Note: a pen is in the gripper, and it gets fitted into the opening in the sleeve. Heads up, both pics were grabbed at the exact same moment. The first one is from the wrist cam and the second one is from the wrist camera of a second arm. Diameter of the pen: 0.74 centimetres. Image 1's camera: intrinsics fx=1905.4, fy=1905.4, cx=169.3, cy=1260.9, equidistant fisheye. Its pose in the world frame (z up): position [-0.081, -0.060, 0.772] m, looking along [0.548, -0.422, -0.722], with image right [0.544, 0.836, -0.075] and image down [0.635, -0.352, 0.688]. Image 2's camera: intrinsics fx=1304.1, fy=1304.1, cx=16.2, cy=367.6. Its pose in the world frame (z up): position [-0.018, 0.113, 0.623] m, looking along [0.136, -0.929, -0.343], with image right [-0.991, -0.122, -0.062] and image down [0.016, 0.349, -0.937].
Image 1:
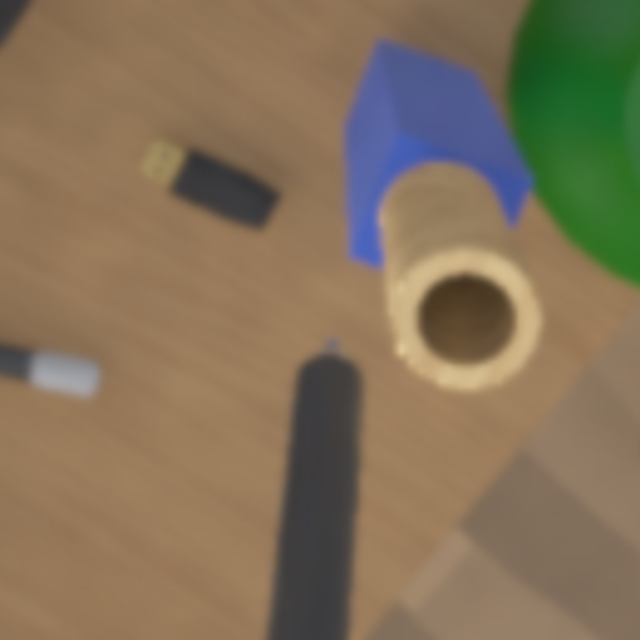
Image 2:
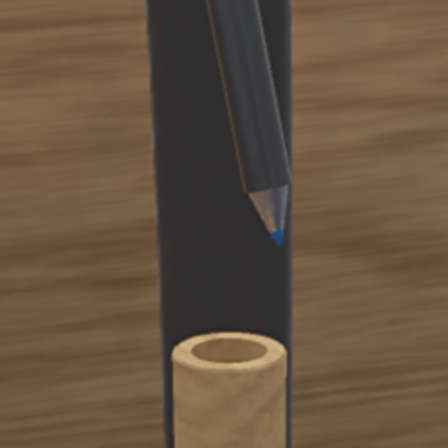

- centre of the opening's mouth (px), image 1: (466, 319)
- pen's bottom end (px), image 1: (333, 342)
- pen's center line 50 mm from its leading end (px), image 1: (309, 620)
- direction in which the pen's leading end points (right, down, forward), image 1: [0.10, -0.84, 0.53]
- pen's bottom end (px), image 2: (279, 244)
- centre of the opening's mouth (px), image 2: (229, 350)
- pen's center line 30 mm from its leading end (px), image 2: (242, 54)
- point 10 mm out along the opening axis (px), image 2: (228, 287)
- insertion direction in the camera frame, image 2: [0.06, 0.94, 0.34]
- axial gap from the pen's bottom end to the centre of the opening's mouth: 13.0 mm
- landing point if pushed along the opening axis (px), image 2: (278, 323)
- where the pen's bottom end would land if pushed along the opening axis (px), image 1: (333, 311)
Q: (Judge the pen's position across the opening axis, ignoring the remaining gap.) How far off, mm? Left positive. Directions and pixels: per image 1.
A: 14.9 mm
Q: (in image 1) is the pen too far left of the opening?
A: yes
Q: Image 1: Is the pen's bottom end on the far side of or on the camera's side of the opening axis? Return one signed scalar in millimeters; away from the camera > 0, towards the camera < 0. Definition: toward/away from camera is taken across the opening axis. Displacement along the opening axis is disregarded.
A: -2.5
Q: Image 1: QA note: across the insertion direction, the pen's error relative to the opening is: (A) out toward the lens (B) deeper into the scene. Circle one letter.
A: A
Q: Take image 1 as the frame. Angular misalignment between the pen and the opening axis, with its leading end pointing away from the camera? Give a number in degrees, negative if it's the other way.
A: -13
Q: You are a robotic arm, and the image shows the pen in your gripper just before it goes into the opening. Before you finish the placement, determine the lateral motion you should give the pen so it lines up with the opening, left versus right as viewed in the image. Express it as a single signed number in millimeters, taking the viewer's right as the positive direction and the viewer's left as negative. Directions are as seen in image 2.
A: -7.7 mm
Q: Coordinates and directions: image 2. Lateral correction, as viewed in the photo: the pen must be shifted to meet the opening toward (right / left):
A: Left
